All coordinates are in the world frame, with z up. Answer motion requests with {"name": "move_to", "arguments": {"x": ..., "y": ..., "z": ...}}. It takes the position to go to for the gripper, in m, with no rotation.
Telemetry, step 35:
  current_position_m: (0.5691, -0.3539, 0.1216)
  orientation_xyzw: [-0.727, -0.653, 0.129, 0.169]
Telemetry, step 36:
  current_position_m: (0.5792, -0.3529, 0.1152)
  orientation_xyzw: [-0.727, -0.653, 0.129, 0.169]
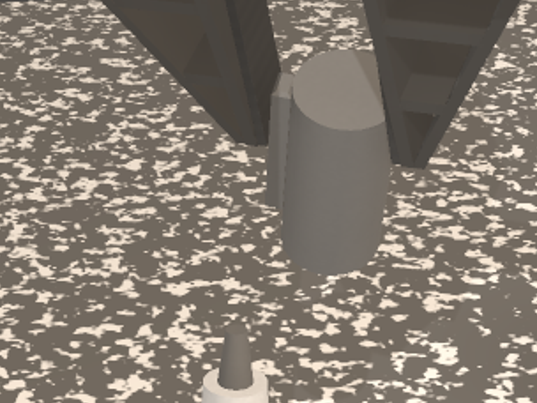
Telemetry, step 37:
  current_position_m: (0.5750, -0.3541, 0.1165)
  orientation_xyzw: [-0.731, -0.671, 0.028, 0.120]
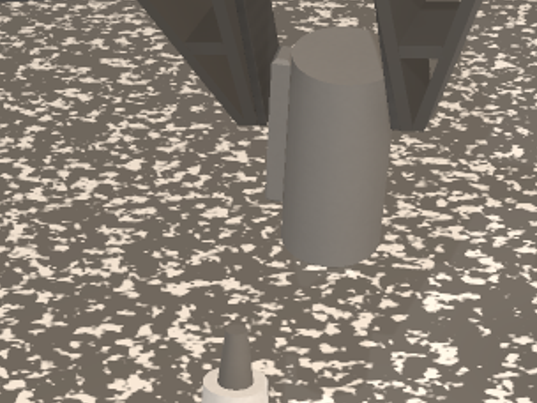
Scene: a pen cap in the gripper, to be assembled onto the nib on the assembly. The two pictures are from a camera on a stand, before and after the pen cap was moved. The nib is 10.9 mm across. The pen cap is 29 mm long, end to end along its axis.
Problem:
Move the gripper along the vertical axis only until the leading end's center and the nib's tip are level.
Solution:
{"name": "move_to", "arguments": {"x": 0.5750, "y": -0.3541, "z": 0.0986}}

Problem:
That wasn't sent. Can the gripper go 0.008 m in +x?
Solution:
{"name": "move_to", "arguments": {"x": 0.5830, "y": -0.3541, "z": 0.1165}}

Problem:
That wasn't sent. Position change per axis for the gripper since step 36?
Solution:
(-0.0042, -0.0012, 0.0013)
